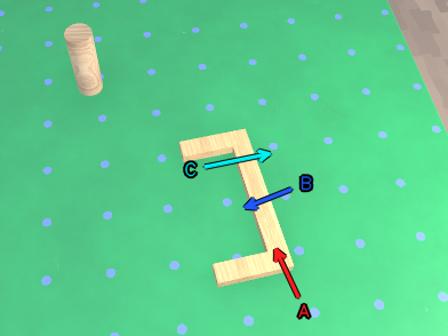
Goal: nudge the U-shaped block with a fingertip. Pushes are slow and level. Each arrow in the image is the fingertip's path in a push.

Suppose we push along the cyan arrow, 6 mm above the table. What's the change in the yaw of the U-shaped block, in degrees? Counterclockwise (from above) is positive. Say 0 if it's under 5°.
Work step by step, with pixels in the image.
The push goes from (205, 166) to (268, 153).
In the image, it goes mostly right.
The center of mass is at (244, 199).
The push's line passes above the center of mass.
Pushing right, above the center of mass, turns it clockwise.
Answer: -21
